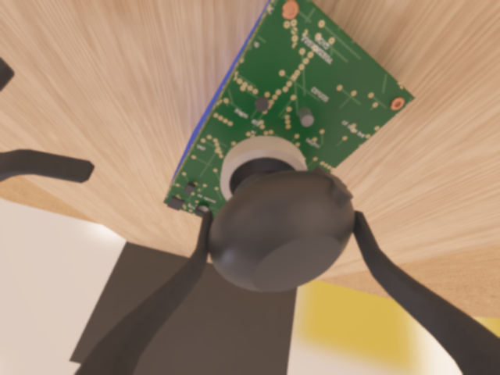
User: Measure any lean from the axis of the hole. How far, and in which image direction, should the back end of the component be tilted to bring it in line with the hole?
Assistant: 16.2° to the left
